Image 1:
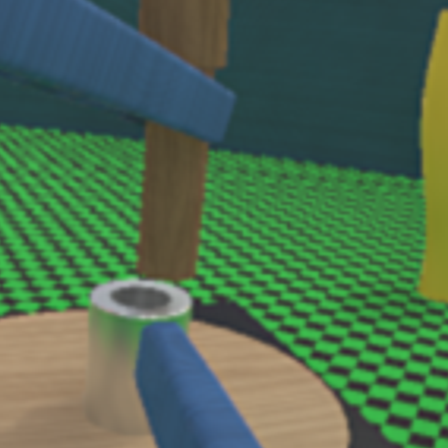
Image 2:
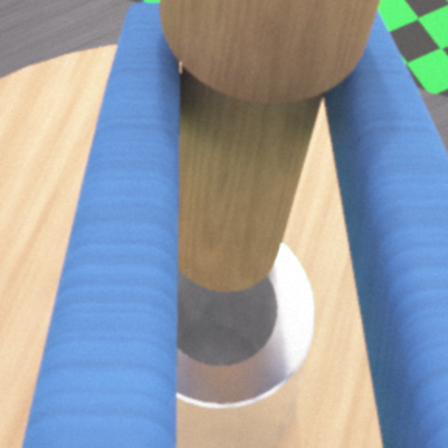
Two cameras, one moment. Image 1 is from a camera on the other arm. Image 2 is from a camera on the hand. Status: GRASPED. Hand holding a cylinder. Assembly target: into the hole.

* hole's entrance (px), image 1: (140, 297)
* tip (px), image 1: (166, 270)
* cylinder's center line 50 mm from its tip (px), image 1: (178, 115)
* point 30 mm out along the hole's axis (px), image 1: (146, 205)
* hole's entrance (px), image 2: (218, 305)
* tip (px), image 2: (223, 234)
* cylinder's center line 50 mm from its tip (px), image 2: (251, 81)
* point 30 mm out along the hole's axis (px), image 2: (224, 230)
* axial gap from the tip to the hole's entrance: 7.6 mm
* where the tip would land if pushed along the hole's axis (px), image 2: (222, 253)
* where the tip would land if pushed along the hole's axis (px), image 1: (164, 292)
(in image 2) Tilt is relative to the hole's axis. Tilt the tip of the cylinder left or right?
Right
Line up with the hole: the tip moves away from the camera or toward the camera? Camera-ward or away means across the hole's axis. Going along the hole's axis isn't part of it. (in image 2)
toward
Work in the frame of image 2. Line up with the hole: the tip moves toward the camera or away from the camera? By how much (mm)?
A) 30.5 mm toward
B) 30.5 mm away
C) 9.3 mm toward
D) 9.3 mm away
C
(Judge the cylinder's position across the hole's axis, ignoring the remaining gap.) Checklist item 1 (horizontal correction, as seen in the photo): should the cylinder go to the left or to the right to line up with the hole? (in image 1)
Left
